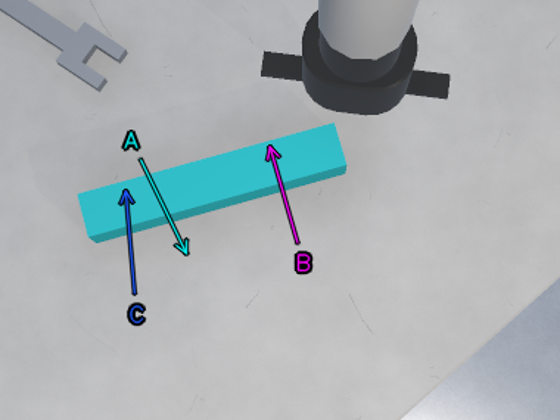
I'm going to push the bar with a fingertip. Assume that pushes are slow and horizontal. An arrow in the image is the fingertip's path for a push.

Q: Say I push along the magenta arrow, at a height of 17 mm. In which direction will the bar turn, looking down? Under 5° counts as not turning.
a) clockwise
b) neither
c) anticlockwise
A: c
